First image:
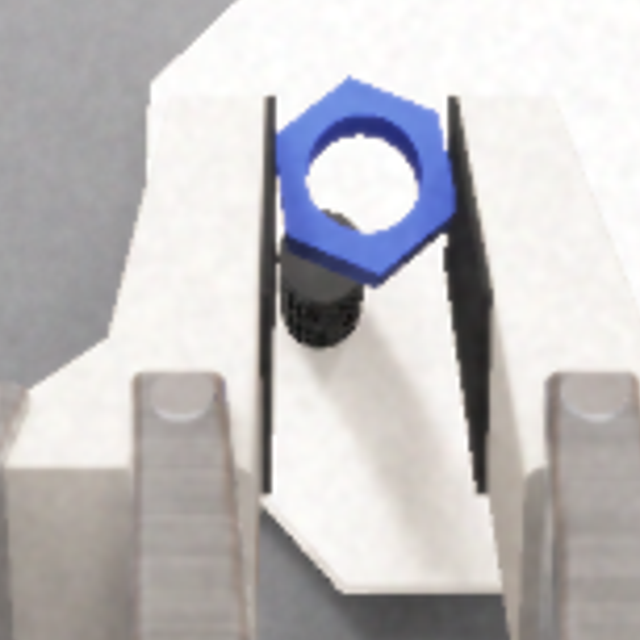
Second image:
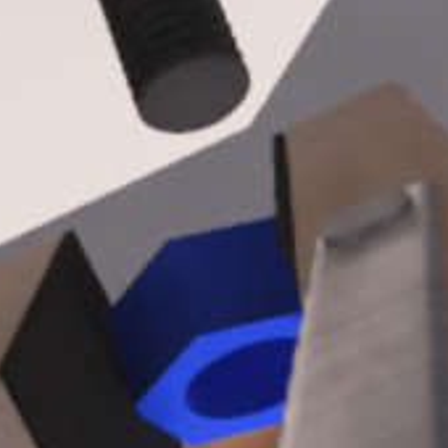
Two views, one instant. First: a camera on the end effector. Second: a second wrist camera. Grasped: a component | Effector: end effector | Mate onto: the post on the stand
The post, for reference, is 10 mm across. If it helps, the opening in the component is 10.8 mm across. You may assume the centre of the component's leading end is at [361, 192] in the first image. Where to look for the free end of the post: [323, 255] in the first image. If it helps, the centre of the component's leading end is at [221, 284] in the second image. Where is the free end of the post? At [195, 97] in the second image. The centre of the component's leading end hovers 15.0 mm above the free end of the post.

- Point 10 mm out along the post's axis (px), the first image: [324, 236]
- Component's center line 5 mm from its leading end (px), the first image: [363, 180]
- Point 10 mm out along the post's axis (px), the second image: [231, 194]
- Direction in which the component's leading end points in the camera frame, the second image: [-0.30, -0.74, 0.60]
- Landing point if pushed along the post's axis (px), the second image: [168, 136]
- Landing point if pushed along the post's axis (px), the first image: [357, 224]
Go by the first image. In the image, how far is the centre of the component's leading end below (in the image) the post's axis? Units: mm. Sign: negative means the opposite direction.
-3.2
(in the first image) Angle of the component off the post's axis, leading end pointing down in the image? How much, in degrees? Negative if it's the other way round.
0
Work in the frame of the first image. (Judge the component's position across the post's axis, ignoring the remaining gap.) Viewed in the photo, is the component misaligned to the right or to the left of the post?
Right
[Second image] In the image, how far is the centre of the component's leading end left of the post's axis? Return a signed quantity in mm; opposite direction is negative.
3.1
